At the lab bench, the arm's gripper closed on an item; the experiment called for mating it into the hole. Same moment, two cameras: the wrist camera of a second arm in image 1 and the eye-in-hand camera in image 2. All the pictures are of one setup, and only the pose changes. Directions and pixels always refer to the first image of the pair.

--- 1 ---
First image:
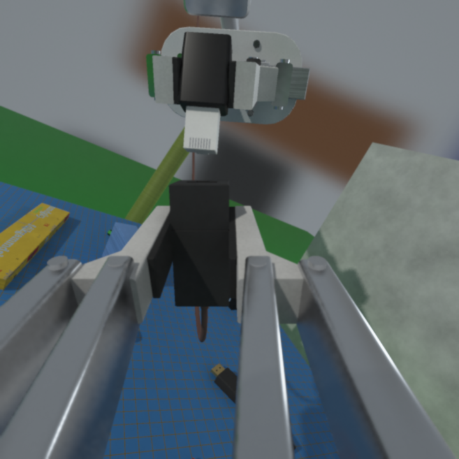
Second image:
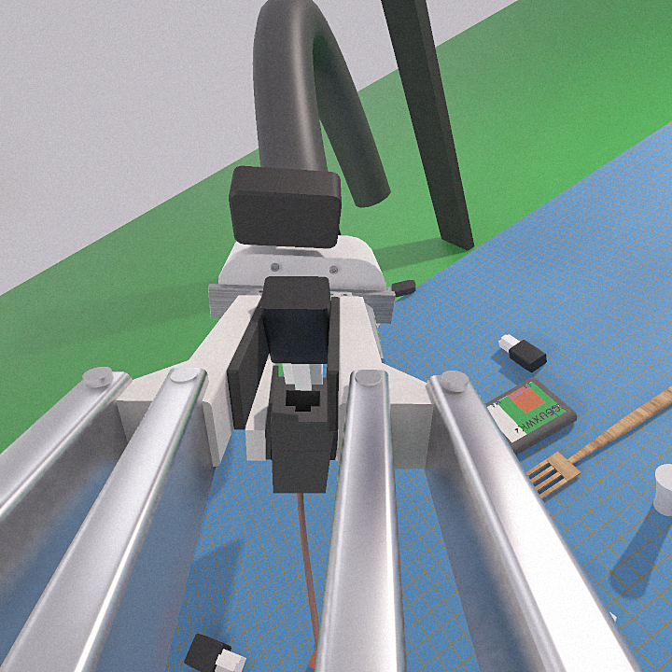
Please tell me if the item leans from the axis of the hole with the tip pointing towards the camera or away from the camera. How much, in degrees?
Towards, 10°

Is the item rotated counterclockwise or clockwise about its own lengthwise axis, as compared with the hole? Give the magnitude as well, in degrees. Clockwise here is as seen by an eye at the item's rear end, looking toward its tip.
Clockwise, 3°

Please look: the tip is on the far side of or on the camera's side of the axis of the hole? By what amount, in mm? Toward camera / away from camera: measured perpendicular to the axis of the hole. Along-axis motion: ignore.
0.0 mm
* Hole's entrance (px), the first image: (201, 182)
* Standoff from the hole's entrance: 11.2 mm

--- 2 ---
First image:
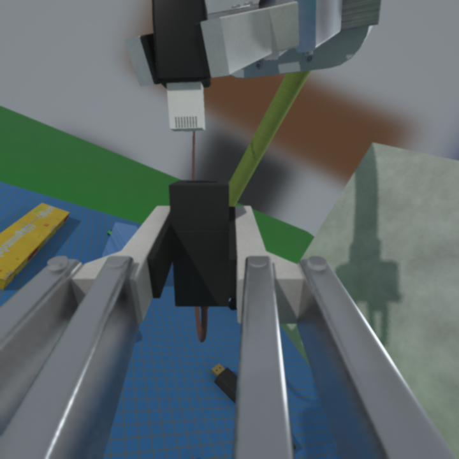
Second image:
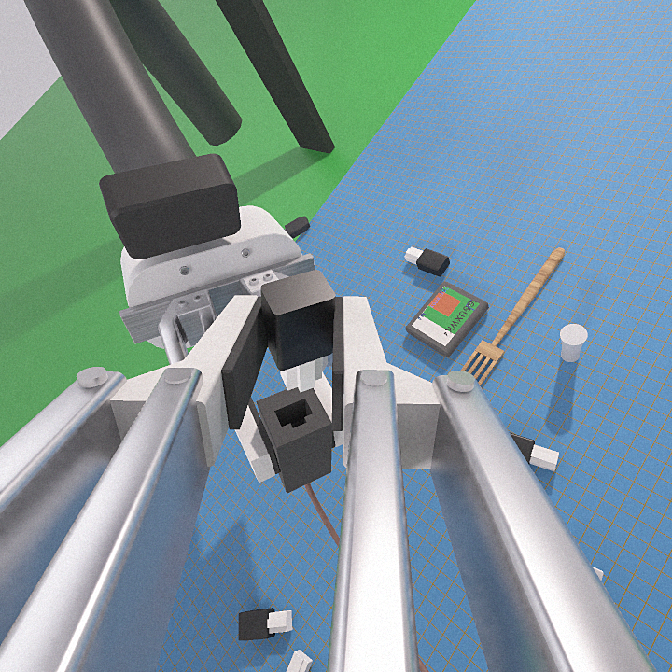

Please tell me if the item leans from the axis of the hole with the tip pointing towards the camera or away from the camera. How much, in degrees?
0°

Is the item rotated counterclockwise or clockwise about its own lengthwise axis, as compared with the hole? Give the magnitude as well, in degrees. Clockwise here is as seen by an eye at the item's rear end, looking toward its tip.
Clockwise, 1°

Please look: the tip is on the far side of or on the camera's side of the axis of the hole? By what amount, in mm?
Camera's side, 0.6 mm
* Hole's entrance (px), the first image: (201, 182)
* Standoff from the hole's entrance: 18.6 mm

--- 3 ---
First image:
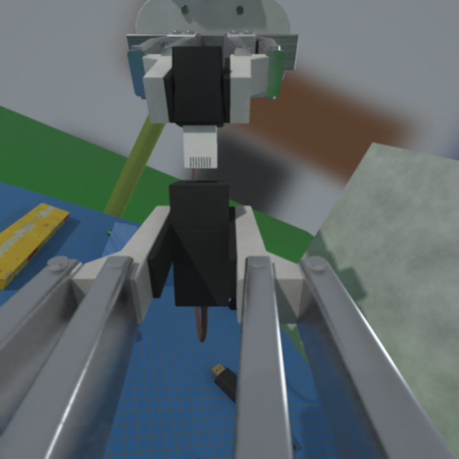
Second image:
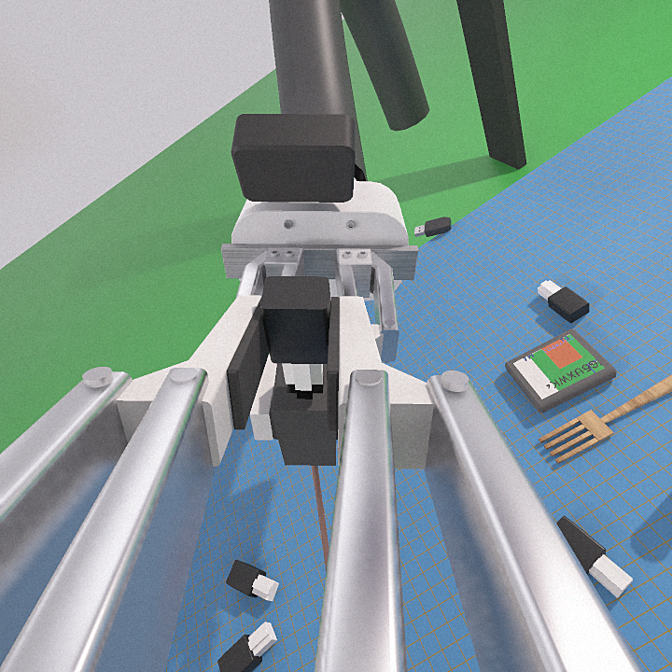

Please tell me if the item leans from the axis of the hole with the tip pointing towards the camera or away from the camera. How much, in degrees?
0°

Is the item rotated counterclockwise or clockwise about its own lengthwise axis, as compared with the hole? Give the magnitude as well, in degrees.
0°

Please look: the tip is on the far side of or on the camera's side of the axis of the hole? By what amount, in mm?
0.0 mm
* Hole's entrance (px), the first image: (201, 182)
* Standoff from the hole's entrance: 5.1 mm
